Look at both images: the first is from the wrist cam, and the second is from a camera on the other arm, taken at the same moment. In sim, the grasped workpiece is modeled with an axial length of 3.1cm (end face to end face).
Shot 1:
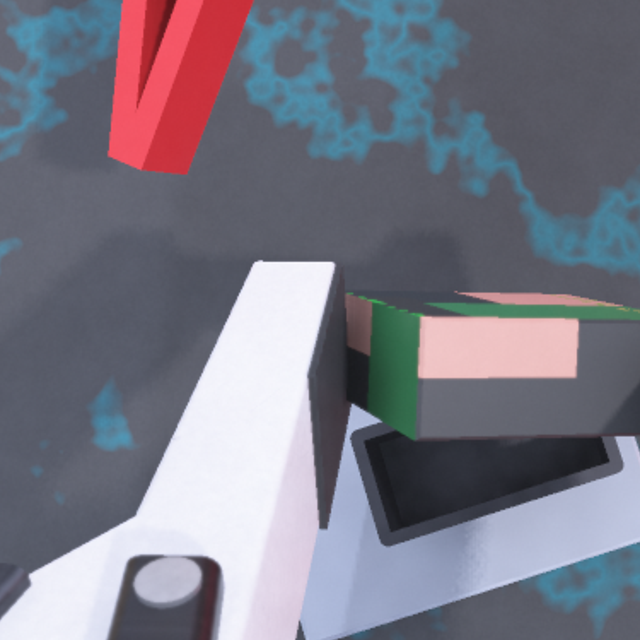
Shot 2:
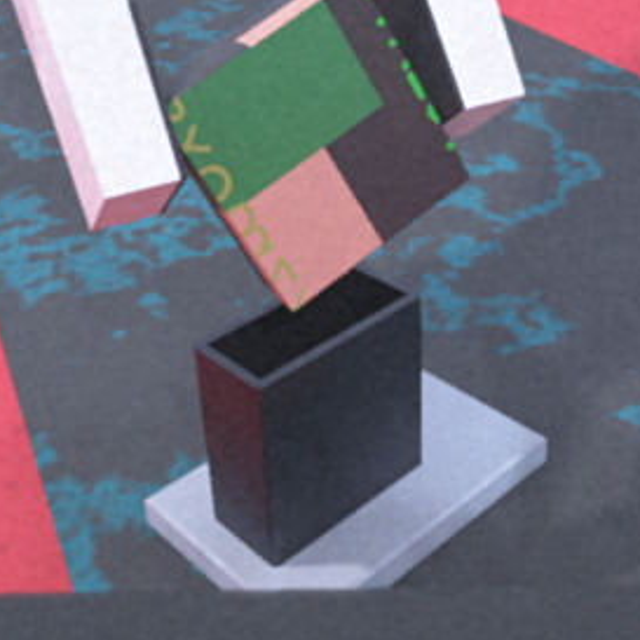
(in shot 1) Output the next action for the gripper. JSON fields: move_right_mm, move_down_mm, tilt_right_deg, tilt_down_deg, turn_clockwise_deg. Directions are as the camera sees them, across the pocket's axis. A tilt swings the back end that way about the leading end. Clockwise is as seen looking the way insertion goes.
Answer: {"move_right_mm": 3.5, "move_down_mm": 12.4, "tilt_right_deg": -23, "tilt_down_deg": -12, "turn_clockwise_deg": -18}
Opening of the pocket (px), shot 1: (486, 451)
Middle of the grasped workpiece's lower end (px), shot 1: (450, 340)
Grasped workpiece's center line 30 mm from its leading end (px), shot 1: (558, 377)
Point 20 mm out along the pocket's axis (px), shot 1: (480, 448)
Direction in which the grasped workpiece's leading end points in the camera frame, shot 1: [-0.36, -0.05, 0.93]
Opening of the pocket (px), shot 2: (310, 318)
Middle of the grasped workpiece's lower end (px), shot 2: (366, 233)
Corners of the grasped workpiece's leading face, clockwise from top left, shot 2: (265, 286), (432, 162), (472, 178), (294, 313)
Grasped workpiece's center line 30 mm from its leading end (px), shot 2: (248, 42)
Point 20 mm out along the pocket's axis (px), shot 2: (302, 198)
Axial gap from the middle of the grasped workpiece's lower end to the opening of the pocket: 19.3 mm
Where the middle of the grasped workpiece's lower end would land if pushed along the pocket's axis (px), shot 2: (370, 354)
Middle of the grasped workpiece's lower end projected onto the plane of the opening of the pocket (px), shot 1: (458, 355)
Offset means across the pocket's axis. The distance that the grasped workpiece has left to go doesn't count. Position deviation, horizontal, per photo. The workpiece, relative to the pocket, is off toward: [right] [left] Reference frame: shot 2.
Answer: Right
